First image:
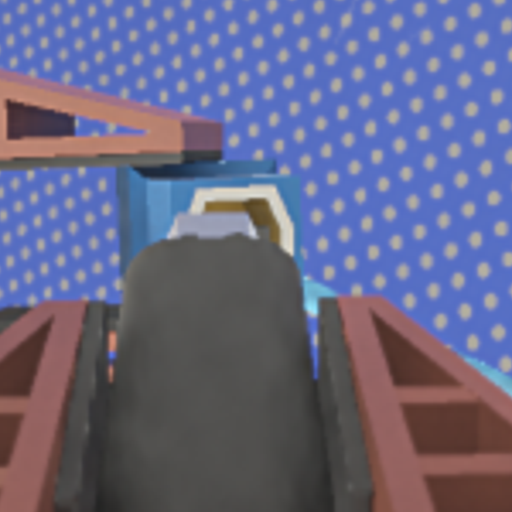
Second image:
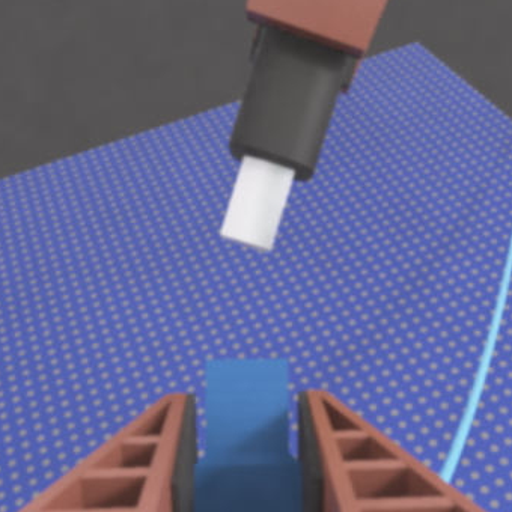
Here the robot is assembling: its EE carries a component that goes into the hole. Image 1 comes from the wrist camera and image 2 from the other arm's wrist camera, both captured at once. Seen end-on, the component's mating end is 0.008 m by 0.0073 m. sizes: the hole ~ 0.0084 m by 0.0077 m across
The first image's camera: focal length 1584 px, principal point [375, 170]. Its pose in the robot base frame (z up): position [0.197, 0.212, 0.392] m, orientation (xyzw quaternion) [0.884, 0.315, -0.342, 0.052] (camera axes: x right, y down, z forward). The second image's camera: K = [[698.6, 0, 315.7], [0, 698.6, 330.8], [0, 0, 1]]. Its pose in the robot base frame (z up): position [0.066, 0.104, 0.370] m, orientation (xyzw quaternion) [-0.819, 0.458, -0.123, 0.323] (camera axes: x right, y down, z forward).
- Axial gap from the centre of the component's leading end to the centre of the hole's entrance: 16.7 mm
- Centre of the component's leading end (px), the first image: [212, 254]
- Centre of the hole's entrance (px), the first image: [238, 240]
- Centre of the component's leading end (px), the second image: [245, 245]
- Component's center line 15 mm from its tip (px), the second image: [276, 145]
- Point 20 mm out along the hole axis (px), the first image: [292, 251]
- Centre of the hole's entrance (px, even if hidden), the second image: [246, 363]
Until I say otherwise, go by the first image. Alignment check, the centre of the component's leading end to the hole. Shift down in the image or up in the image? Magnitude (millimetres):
0.3 mm up
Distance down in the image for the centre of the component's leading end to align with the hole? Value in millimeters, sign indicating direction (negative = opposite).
-0.3
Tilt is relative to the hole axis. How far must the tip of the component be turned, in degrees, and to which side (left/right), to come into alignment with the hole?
11 degrees, left
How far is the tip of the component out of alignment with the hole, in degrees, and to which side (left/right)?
11 degrees, right
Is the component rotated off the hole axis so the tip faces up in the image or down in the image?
Up
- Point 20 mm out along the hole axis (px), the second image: [245, 234]
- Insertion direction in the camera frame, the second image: [0.03, 0.99, -0.14]
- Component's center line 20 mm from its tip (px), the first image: [213, 359]
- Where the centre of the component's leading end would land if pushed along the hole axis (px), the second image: [246, 359]
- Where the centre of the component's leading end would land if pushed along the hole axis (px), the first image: [175, 244]
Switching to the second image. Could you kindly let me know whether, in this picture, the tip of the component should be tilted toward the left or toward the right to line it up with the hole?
The tip should be tilted toward the right.
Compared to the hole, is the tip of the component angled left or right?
Left.
